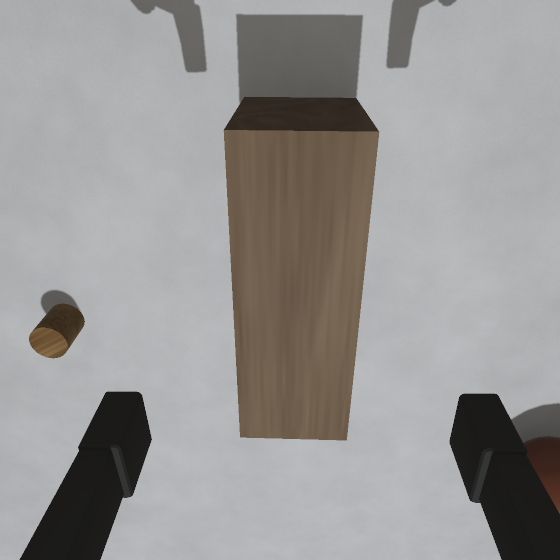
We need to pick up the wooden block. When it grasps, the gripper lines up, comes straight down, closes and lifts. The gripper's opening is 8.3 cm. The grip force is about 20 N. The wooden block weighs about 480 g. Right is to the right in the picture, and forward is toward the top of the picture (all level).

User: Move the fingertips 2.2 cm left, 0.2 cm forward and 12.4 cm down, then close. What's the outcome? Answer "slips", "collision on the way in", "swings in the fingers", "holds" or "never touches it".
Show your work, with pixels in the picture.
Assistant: Open fingertips: [171, 229] and [337, 228]
Their height above the table: 4.8 cm
Way in: a finger hits the wooden block at [344, 275].
Answer: collision on the way in

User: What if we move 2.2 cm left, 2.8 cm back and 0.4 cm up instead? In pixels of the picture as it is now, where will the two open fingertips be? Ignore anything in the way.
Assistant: [84, 492] and [364, 496]
